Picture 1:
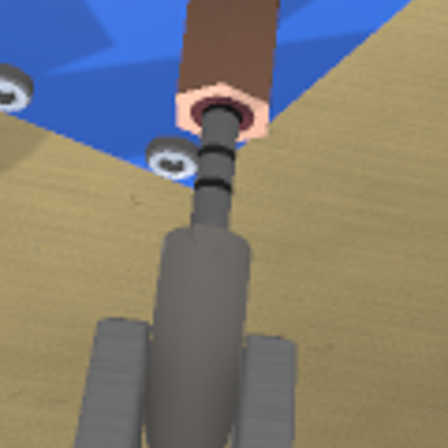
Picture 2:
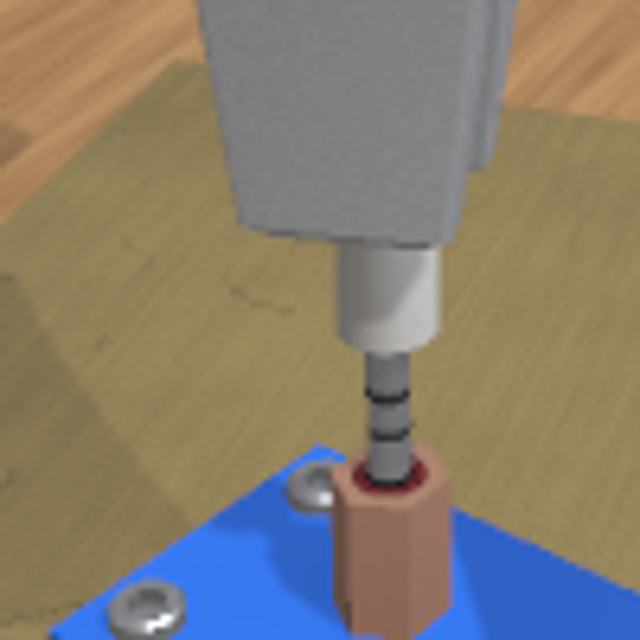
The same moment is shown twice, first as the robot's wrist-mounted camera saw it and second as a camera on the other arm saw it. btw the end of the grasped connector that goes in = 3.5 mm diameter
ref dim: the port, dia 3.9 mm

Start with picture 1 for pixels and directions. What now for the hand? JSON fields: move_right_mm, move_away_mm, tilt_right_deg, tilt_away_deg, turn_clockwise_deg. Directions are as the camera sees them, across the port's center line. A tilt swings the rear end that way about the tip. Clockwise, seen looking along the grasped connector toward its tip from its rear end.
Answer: {"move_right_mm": 0.1, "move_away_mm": 0.0, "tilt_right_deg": 0, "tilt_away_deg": 0, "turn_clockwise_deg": 0}
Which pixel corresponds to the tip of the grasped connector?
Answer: [221, 116]
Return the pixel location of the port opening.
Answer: [222, 115]
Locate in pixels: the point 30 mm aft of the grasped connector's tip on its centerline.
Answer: [189, 412]
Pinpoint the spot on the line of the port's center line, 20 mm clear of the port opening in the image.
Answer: [201, 306]
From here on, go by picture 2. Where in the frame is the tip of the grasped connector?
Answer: [389, 473]
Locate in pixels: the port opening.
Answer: [389, 474]
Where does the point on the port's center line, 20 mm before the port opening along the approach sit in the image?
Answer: [387, 261]
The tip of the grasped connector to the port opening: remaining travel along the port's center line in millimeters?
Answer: 0.2 mm
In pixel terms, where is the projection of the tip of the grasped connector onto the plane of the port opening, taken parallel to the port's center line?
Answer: [389, 475]
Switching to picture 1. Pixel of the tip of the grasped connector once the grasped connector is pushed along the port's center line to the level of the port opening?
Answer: [221, 115]
